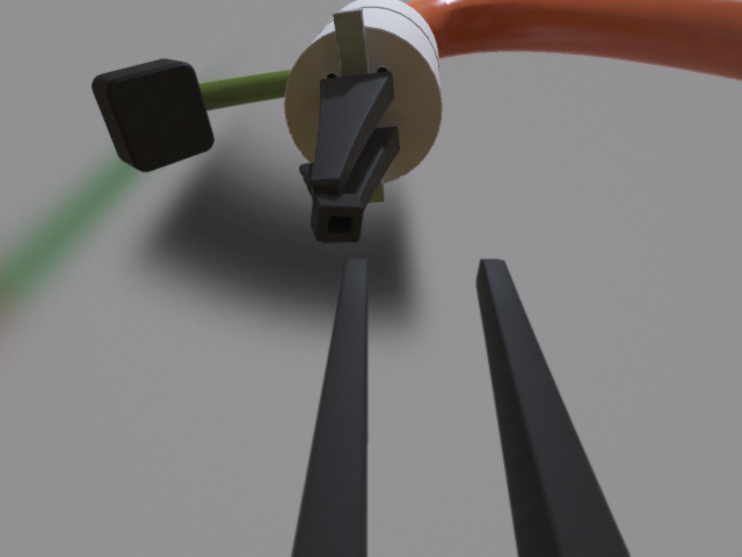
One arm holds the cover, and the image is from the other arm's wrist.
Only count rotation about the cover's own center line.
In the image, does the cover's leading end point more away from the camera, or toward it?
Toward
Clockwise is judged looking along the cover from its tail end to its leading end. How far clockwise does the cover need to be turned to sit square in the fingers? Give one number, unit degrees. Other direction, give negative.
16
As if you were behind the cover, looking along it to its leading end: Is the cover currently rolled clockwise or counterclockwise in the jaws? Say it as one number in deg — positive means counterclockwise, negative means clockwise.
16
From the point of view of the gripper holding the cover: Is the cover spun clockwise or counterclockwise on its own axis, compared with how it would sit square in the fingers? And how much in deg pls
Counterclockwise, 16°
